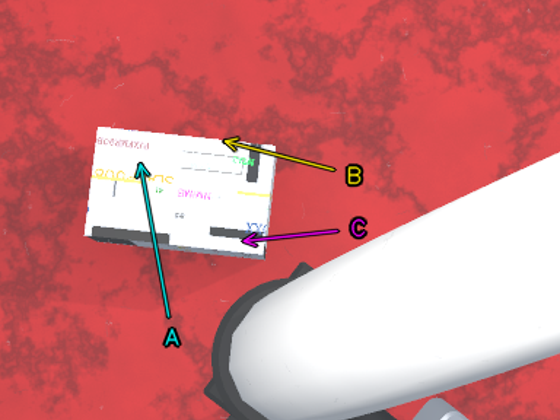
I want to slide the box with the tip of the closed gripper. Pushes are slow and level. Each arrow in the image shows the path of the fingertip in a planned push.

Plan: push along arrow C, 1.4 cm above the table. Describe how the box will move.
It slides, and turns clockwise by about 15° (seen from above).
